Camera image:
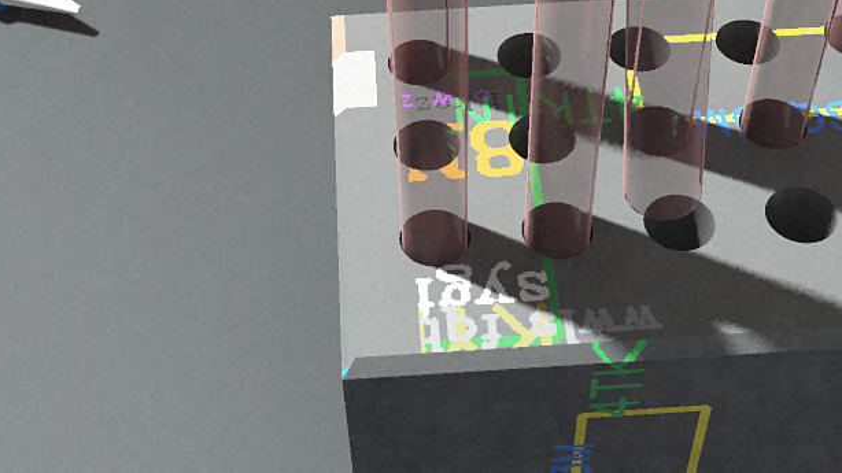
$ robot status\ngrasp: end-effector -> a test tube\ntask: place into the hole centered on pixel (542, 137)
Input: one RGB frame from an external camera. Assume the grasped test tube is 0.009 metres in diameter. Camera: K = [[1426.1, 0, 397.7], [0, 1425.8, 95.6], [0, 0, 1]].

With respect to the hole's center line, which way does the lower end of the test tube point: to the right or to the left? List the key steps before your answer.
Lower end at (662, 196)
20 mm back along its center line: (667, 58)
If it were straight, that would be at (681, 76)
The difference has a component of 14.4 px to the left
At about 9.61 px/mm, that's 14.4 / 9.61 = 1.5 mm
Its tail end leans asin(1.5 / 20) = 4° that way, so its lower end points to the right
Final answer: right
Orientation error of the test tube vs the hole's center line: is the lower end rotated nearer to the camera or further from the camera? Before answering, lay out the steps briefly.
Lower end at (662, 196)
20 mm back along its center line: (667, 58)
If it were straight, that would be at (681, 76)
The difference has a component of 18.9 px further from the camera
At about 6.76 px/mm, that's 18.9 / 6.76 = 2.8 mm
Its tail end leans asin(2.8 / 20) = 8° that way, so its lower end points nearer to the camera
Final answer: nearer
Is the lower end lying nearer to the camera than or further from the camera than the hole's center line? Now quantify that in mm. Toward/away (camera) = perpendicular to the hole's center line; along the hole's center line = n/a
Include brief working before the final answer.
Lower end at (662, 196), hole at (542, 137)
Gap along the axis ≈ 25.8 mm
Pushed straight in, it lands at (641, 321)
Its miss has a component of 170.8 px nearer to the camera
Scale that way ≈ 5.81 px/mm
Offset = 170.8 / 5.81 = 29.4 mm
Final answer: nearer, 29.4 mm
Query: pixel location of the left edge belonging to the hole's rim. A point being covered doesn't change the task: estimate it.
(509, 134)
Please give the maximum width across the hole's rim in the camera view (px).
67 px
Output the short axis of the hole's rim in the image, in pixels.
50 px
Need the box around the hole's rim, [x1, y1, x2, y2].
[508, 112, 576, 163]
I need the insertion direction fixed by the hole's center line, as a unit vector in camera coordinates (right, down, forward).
[0.03, 0.68, 0.73]
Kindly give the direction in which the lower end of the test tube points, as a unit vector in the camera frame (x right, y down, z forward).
[0.08, 0.78, 0.62]
